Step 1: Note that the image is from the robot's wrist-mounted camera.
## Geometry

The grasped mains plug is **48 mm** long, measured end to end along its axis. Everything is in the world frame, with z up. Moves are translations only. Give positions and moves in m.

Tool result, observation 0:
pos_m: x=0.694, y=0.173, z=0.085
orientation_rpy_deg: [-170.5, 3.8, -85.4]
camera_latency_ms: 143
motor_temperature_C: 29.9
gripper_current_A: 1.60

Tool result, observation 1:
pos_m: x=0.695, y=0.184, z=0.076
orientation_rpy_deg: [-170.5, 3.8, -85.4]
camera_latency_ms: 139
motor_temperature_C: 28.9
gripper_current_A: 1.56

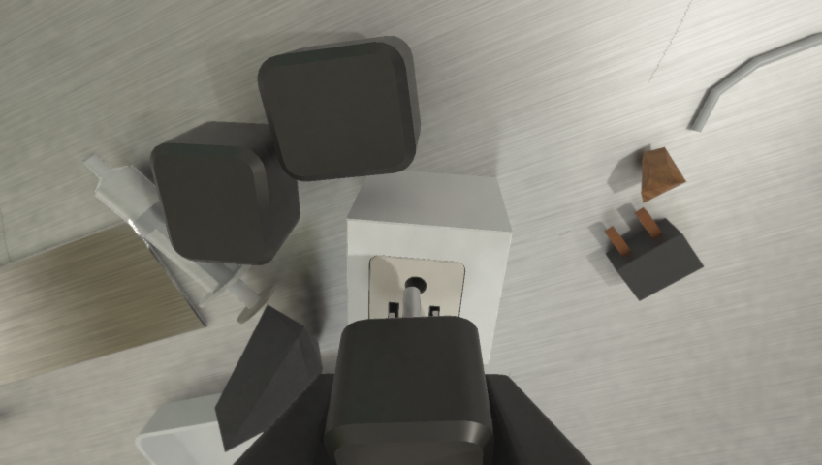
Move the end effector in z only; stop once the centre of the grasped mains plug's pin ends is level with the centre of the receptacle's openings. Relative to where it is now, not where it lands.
x=0.000, y=0.000, z=-0.008
